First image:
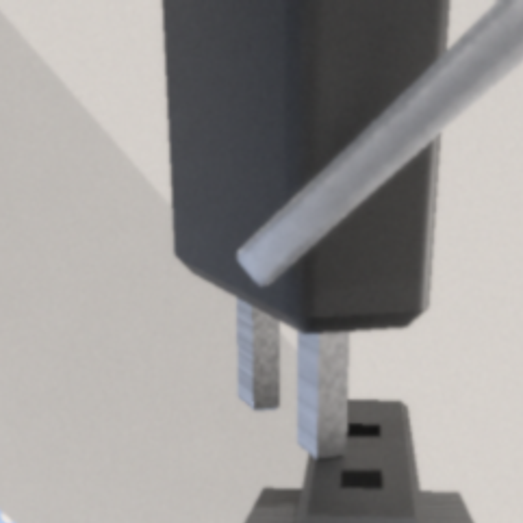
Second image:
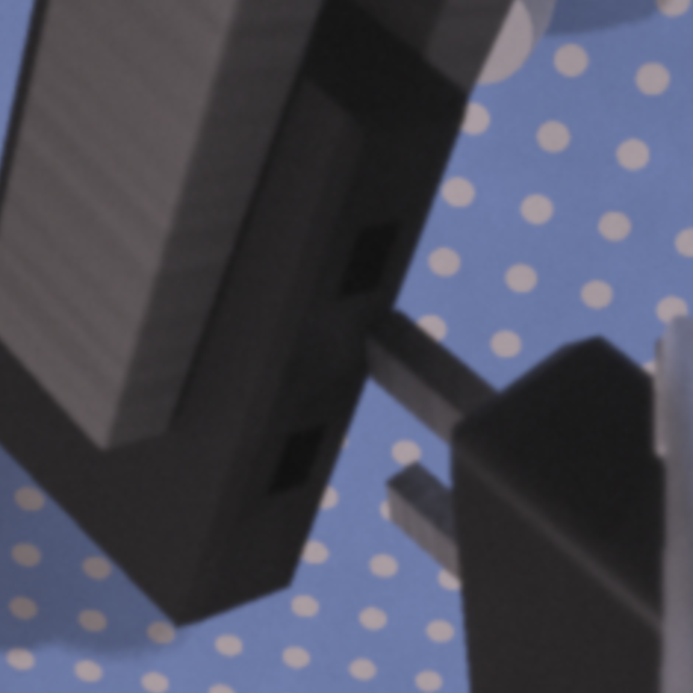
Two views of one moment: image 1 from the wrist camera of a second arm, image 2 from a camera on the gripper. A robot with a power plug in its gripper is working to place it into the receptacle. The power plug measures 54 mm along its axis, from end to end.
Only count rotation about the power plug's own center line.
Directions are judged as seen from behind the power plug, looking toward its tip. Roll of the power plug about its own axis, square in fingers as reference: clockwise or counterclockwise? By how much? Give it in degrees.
Counterclockwise, 26.6°
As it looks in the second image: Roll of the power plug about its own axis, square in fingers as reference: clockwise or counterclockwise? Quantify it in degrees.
Counterclockwise, 26.6°
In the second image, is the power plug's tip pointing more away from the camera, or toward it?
Away
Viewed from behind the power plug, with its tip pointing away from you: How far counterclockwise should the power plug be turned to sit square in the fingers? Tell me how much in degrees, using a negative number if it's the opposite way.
-26.6
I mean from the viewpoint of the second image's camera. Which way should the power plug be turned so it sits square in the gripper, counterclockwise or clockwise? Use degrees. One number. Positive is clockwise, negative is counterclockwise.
26.6
